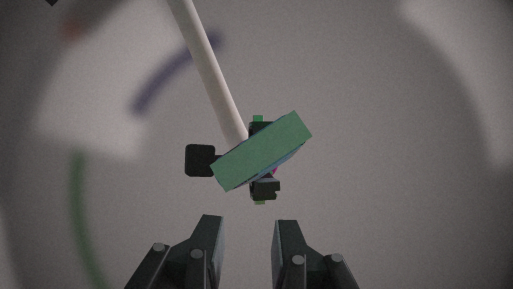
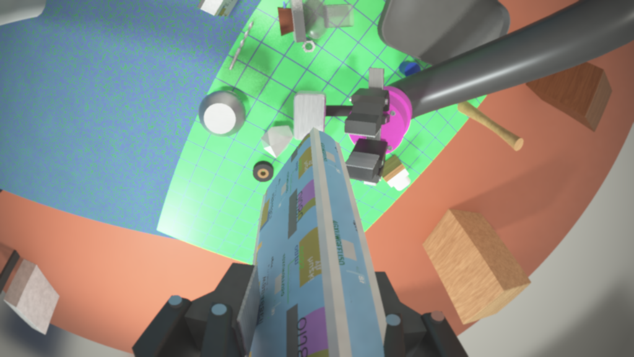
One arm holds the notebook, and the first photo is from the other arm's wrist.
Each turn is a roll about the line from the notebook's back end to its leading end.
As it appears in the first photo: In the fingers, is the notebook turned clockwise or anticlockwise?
Anticlockwise

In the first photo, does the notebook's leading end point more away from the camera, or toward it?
Toward

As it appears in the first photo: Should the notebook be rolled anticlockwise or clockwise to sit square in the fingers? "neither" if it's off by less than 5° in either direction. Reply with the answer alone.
Clockwise

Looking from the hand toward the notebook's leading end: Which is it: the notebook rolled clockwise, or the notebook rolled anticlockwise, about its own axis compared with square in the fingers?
Clockwise

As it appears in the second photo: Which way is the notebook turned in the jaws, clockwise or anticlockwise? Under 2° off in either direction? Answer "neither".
Clockwise
